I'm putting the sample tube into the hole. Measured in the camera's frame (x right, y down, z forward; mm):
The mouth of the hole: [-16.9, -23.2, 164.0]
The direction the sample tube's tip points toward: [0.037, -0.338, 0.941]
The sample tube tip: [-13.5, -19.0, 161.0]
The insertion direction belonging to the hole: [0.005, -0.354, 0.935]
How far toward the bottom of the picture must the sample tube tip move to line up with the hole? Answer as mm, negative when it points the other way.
-3
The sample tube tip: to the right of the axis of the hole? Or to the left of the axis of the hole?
Right
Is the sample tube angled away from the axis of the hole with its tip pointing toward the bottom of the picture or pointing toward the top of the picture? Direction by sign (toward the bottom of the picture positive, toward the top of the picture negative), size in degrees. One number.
+1
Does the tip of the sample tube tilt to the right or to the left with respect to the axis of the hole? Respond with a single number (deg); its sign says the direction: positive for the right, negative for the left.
+2
